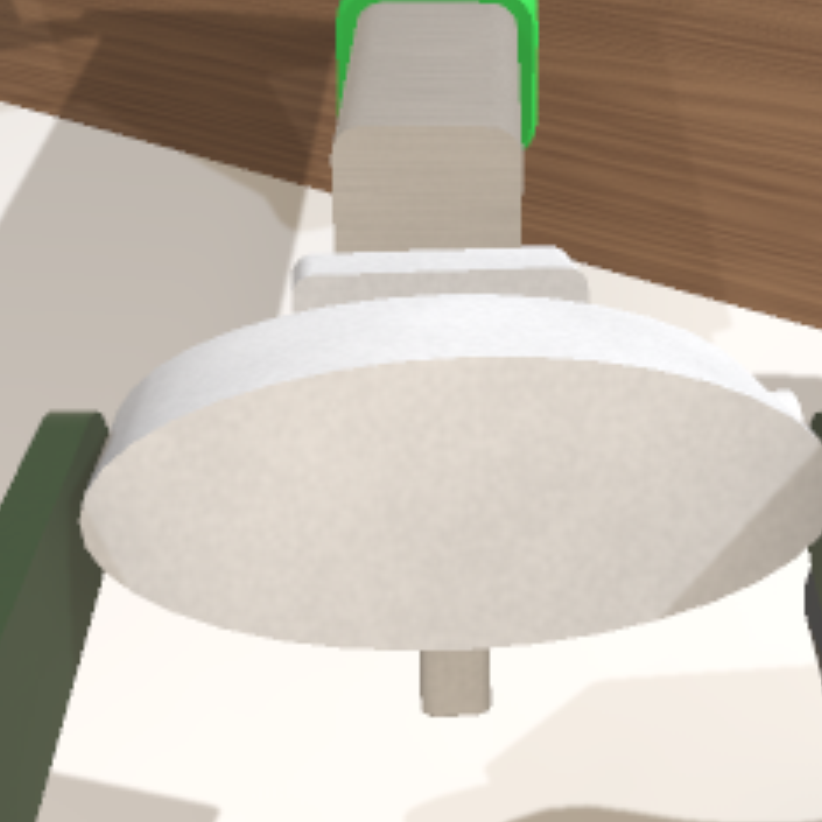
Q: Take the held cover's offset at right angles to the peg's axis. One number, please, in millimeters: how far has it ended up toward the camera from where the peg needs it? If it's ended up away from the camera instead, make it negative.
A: -1.1 mm
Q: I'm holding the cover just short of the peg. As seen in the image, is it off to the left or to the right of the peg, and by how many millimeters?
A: To the right, 1.6 mm
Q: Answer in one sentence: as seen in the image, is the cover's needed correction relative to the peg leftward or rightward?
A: Its needed correction is leftward.
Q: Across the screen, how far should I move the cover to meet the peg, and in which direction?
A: 1.6 mm to the left
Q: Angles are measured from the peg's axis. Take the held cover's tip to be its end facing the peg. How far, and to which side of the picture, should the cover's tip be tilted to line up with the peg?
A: 5° to the right
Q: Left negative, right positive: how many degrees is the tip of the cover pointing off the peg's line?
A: -5°
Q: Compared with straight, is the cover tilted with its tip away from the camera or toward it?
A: It's tilted with its tip away from the camera.
